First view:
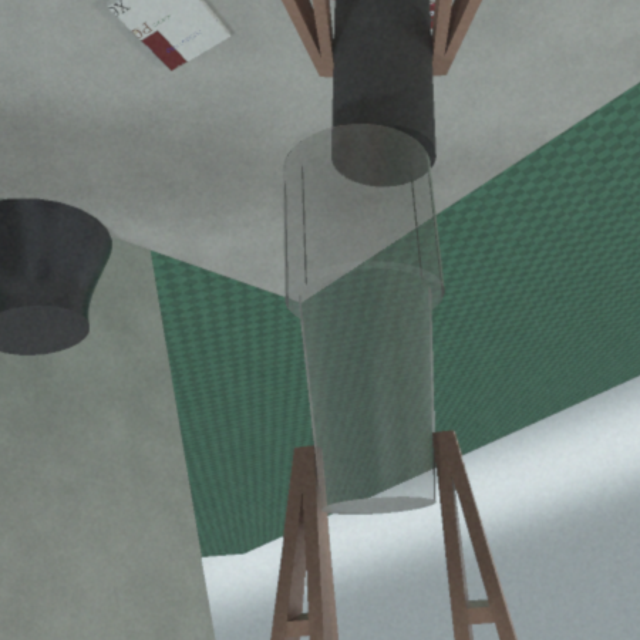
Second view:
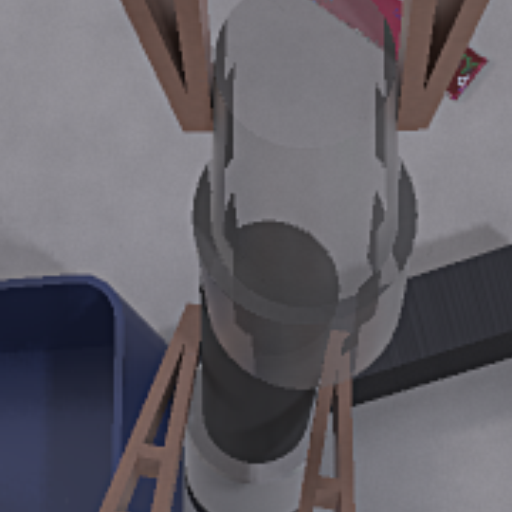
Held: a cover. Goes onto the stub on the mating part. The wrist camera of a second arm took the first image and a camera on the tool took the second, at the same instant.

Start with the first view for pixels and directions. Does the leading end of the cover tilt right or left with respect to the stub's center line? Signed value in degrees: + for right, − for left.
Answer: -4
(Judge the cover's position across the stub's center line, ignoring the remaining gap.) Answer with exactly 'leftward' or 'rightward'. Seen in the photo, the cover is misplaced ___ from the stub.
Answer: leftward
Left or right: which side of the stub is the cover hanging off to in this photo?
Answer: left
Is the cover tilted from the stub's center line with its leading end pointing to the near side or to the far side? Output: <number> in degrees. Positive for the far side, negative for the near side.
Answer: 1
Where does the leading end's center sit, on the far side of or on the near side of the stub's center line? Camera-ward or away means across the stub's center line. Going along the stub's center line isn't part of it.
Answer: Near side
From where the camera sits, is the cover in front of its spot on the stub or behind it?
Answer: in front
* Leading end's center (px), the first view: (356, 170)
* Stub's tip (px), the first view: (383, 157)
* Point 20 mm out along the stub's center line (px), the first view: (384, 264)
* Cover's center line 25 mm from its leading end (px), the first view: (365, 308)
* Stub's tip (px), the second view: (269, 287)
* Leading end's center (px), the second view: (304, 295)
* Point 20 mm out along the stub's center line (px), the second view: (277, 220)
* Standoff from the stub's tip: 3.6 mm
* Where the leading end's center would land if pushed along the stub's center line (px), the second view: (302, 305)
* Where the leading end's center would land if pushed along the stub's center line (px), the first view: (356, 152)
